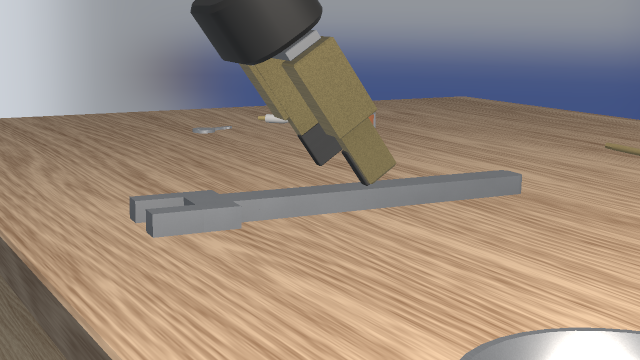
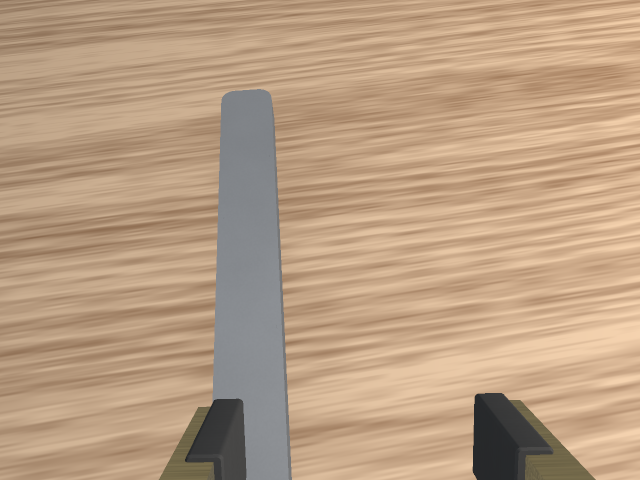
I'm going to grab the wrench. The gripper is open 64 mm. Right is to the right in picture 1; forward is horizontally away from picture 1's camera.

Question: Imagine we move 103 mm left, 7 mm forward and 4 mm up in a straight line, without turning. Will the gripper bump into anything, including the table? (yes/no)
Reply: no
